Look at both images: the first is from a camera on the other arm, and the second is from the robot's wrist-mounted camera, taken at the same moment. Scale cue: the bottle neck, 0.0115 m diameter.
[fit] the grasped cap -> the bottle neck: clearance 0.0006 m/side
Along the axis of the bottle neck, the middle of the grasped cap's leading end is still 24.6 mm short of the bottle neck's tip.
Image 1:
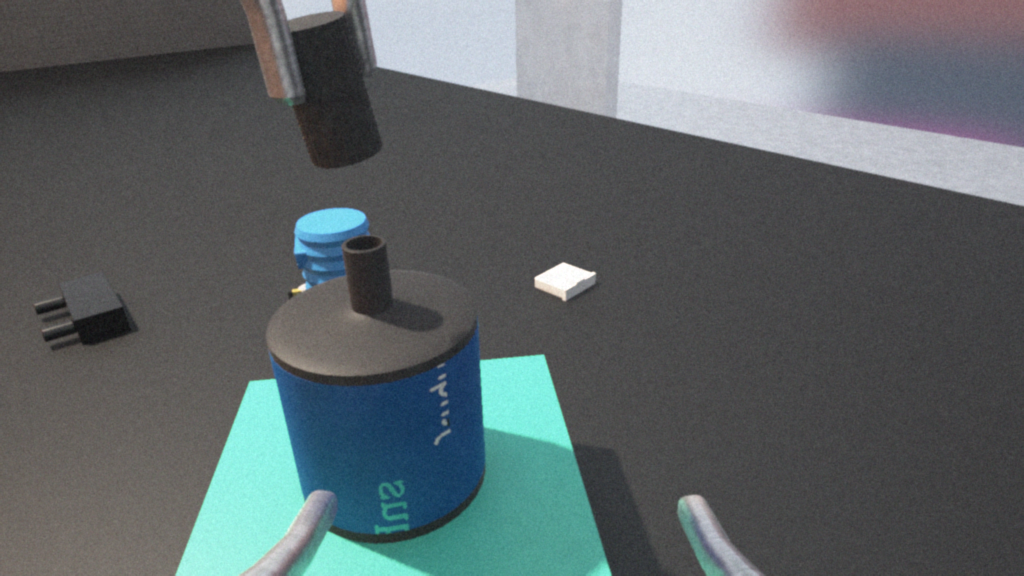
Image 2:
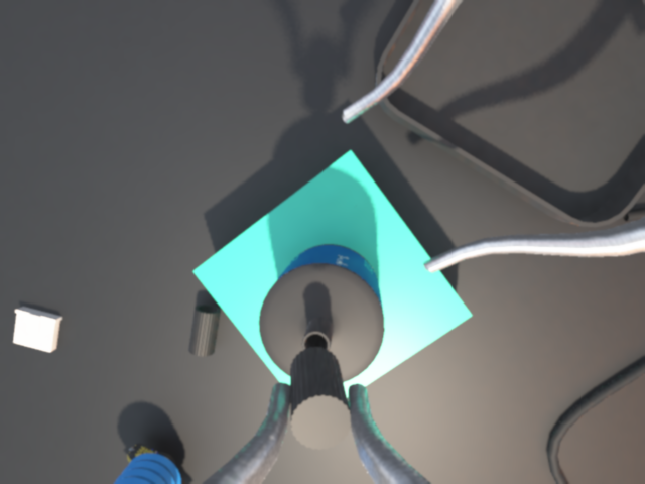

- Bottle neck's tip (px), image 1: [364, 243]
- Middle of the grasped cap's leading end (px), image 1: [347, 153]
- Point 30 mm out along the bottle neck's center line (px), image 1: [347, 128]
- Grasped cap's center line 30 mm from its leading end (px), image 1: [305, 23]
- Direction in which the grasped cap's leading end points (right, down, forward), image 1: [0.16, 0.82, 0.55]
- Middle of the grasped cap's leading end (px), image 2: [315, 369]
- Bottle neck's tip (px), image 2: [316, 344]
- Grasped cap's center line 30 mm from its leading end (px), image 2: [321, 422]
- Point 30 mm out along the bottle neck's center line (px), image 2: [307, 378]
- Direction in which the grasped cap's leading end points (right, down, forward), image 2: [-0.08, -0.22, 0.97]
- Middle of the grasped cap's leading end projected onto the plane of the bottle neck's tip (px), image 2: [321, 343]
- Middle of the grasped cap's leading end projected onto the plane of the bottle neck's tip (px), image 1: [361, 246]
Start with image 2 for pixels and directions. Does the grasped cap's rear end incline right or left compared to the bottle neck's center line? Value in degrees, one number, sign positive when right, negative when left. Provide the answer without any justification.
+10.0
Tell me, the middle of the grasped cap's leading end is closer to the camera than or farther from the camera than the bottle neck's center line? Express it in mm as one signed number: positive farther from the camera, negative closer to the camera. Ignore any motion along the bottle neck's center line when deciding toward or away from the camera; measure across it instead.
-1.3
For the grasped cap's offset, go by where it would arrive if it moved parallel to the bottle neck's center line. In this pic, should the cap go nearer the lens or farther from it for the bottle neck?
Farther
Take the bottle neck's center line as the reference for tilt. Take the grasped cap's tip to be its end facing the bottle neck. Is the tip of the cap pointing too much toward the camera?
Yes
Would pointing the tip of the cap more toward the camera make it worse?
Yes
